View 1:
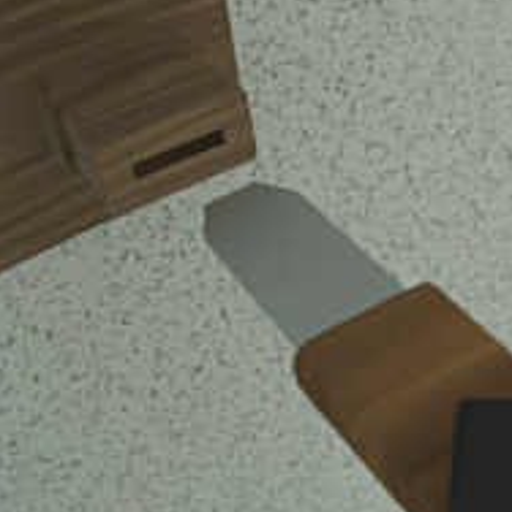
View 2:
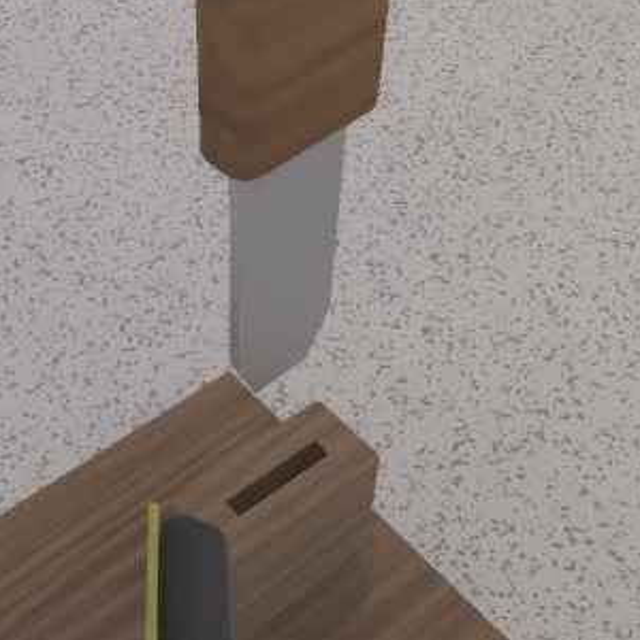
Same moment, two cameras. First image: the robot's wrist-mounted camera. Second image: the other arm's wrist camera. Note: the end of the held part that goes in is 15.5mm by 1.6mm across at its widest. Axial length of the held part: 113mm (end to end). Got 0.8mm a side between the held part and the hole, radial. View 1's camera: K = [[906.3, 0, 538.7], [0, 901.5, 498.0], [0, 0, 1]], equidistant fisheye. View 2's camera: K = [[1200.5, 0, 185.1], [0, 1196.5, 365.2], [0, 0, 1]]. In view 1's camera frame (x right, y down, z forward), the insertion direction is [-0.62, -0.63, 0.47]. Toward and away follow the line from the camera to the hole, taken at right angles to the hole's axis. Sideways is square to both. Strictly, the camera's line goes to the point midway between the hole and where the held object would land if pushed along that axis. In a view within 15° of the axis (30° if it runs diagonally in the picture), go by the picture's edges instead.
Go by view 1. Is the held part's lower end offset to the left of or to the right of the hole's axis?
right
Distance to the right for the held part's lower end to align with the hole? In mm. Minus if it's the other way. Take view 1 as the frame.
-1
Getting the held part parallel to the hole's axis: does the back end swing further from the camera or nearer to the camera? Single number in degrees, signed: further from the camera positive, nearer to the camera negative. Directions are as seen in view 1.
0
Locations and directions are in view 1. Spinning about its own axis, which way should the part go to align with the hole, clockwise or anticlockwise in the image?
It should go clockwise.
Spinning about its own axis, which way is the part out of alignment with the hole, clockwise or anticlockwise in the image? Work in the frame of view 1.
It's out anticlockwise.
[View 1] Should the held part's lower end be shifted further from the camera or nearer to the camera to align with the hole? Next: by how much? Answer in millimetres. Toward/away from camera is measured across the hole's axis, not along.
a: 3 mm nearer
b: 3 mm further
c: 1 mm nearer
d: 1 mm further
d
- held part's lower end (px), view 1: (230, 195)
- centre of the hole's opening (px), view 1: (179, 153)
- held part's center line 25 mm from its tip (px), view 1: (304, 270)
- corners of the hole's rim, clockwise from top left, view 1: (131, 164), (222, 127), (225, 143), (135, 180)
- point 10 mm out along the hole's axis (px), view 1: (200, 175)
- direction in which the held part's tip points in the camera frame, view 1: [-0.62, -0.63, 0.47]
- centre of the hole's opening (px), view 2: (277, 477)
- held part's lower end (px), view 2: (278, 374)
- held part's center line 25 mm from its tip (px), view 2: (285, 238)
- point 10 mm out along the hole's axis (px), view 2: (279, 437)
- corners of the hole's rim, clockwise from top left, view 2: (224, 501), (315, 440), (329, 454), (238, 516)
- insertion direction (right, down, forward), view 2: [0.03, 0.63, 0.78]
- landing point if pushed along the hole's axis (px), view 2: (274, 468)
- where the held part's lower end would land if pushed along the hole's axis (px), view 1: (181, 144)
